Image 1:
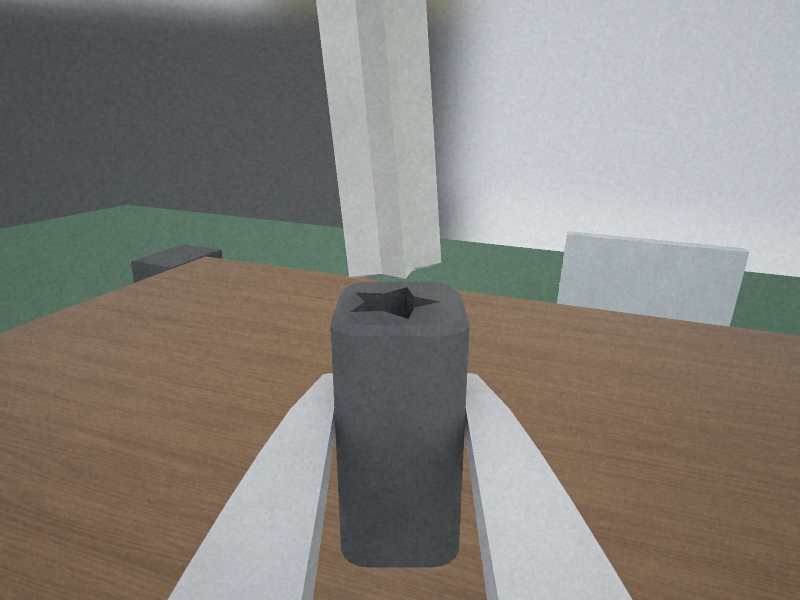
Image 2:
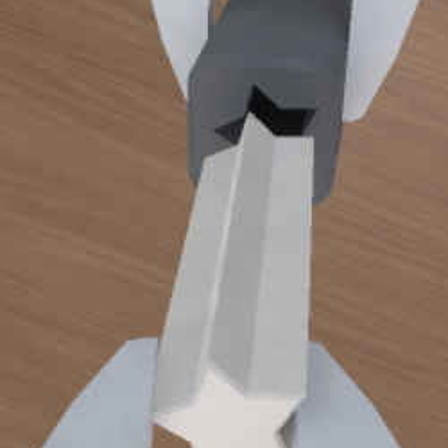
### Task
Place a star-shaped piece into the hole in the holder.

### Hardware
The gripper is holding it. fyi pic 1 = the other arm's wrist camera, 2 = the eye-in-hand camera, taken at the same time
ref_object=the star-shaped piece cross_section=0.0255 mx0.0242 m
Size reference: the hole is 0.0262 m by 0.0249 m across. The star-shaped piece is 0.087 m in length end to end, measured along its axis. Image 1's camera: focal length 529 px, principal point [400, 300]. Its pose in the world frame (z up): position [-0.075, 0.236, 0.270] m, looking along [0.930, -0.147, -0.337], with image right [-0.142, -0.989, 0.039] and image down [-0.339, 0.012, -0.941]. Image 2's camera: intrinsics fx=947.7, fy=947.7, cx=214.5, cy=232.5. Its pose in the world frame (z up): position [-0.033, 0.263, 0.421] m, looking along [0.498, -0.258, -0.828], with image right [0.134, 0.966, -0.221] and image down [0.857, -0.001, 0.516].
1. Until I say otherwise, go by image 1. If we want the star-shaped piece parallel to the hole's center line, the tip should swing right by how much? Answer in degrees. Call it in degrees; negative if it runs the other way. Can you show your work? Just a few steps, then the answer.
Tip at [392, 268]
50 mm back along its center line: [374, 70]
If it were straight, that would be at [391, 69]
The difference has a component of 17.0 px left
At about 4.12 px/mm, that's 17.0 / 4.12 = 4.1 mm
Its tail end leans asin(4.1 / 50) = 5° that way, so its tip points right
Answer: -5
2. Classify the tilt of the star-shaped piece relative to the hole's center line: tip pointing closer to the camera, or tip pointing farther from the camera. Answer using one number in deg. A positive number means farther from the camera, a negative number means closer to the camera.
0
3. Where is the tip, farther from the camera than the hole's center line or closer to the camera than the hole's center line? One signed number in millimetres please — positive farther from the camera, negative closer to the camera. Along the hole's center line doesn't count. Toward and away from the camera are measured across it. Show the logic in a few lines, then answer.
Image 1: tip at [392, 268], hole at [392, 301]
Image 2: tip at [263, 162], hole at [269, 135]
Let g be the gap along the axis, d the offset away from image 1's camera, and s the offset to the right in image 1
s ≈ 0.1 mm
In image 1 it looks 9.2 mm out along the axis: 0.94 g + 0.33 d = 9.2
In image 2 it looks 6.2 mm out along the axis: 0.46 g + 0.86 d + 0.22 s = 6.2
Solving: g = 8.9 mm, d = 2.4 mm
Answer: +2.4
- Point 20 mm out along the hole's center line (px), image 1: [391, 229]
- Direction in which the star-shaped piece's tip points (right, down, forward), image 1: [0.08, 0.94, 0.34]
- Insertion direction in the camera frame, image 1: [0.00, 0.94, 0.33]
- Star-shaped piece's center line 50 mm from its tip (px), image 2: [247, 287]
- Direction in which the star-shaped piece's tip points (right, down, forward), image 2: [0.10, -0.53, 0.84]
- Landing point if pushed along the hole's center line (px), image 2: [268, 145]
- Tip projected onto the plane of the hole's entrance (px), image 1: [392, 298]
